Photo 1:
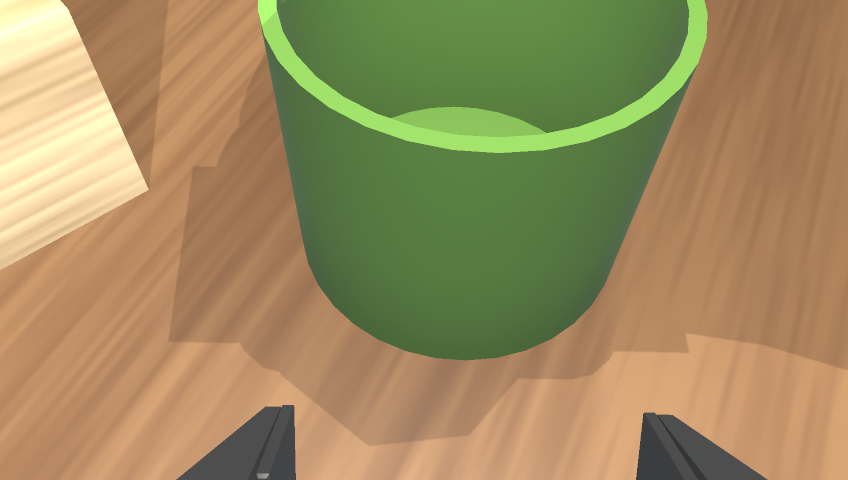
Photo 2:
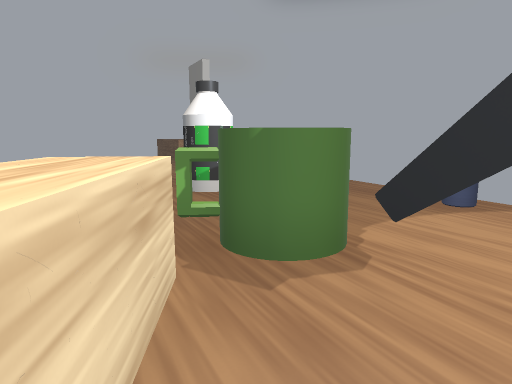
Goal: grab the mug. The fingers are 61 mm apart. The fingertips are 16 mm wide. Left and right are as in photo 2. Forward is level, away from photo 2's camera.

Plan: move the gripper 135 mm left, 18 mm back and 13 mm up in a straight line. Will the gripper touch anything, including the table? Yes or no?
Yes
